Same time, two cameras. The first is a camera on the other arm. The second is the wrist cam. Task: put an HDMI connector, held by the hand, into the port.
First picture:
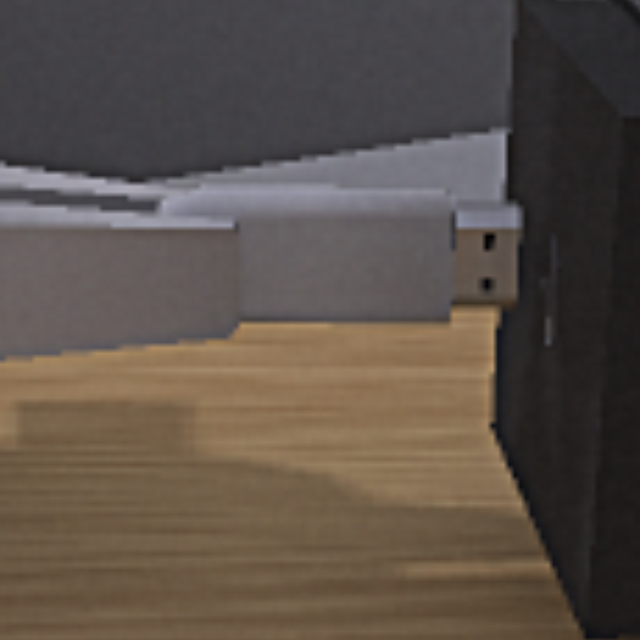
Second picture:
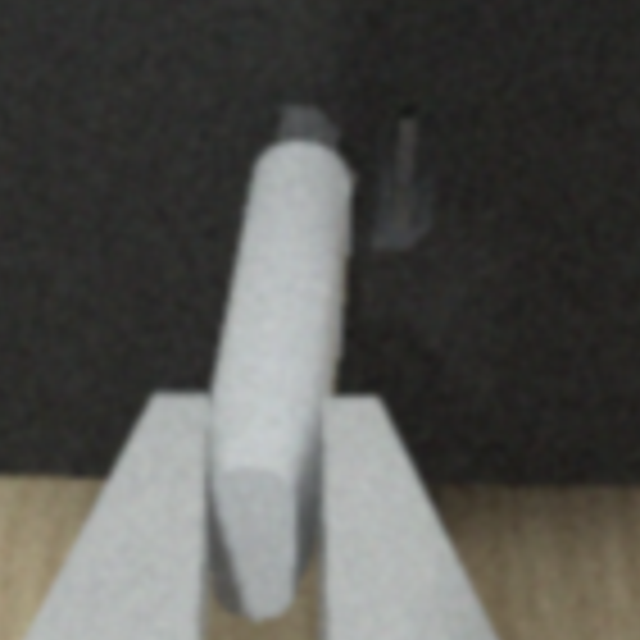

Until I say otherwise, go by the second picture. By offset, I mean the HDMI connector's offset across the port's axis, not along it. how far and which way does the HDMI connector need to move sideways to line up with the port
8.3 mm right
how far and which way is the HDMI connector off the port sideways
8.3 mm left
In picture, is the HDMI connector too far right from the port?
No
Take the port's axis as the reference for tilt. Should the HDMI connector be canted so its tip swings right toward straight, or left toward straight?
Left
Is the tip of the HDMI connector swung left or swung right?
It's swung right.
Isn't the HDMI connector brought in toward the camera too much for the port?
Yes
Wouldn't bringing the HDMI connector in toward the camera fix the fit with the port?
No
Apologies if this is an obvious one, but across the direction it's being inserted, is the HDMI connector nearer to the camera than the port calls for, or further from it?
nearer
